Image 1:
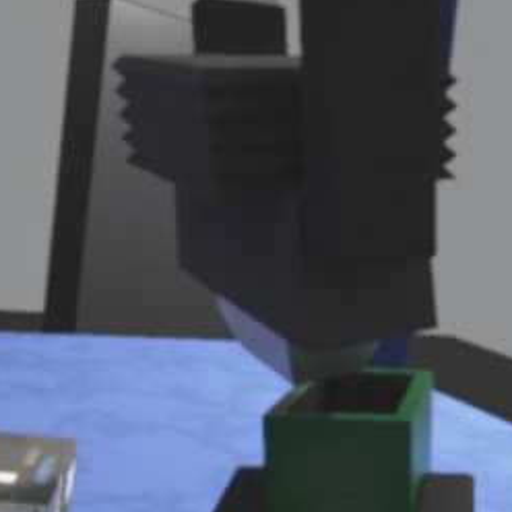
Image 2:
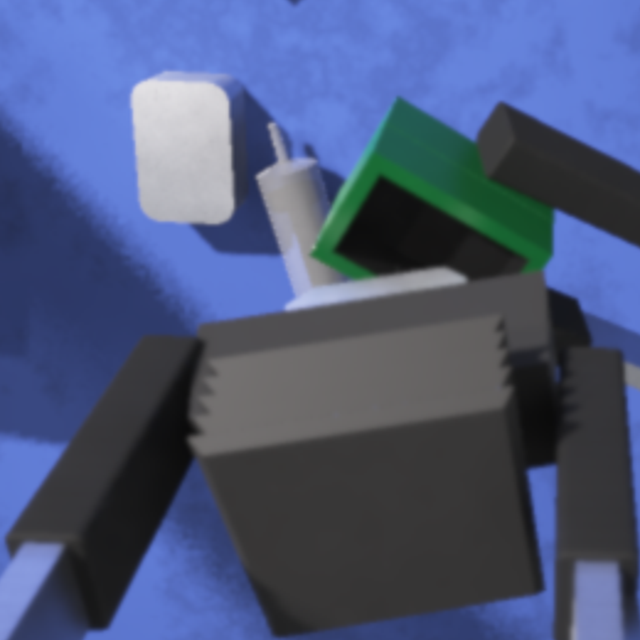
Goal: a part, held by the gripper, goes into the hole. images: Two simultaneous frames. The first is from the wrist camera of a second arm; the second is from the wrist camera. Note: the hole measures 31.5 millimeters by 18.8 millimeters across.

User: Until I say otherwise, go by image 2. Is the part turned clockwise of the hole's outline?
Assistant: No.

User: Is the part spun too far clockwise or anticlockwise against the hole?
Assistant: anticlockwise

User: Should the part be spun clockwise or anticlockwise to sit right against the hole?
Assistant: clockwise

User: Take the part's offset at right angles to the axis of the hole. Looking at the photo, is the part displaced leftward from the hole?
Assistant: Yes

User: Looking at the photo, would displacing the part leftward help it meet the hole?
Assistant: No

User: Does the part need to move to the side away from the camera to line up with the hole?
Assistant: No

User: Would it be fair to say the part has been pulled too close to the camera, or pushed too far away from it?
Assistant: pushed

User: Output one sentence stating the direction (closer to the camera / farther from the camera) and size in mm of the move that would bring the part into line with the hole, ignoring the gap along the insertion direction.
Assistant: Move it 10.1 mm closer to the camera.

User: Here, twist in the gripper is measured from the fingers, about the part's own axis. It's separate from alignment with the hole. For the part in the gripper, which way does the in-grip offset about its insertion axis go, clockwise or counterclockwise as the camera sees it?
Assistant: counterclockwise

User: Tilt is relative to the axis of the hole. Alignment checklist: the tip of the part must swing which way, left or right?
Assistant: right

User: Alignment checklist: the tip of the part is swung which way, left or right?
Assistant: left

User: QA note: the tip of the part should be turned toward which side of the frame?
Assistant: Right

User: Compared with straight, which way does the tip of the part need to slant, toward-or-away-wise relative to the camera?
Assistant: Away from the camera

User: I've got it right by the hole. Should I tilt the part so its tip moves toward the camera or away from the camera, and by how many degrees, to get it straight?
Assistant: Tip away from the camera, 3°
